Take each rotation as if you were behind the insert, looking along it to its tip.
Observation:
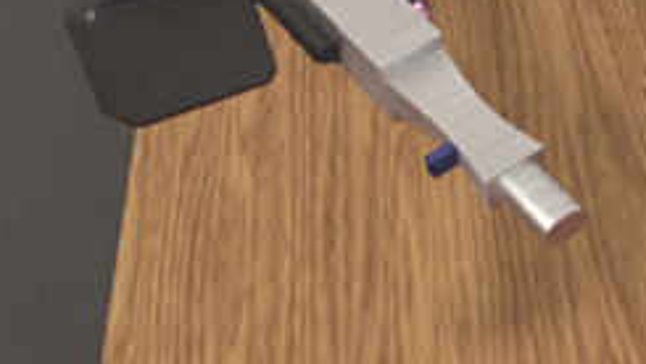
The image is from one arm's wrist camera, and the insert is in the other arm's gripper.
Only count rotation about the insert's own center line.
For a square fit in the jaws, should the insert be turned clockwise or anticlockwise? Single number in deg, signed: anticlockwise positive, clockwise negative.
12

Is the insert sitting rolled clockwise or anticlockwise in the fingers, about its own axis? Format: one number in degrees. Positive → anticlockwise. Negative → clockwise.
-12
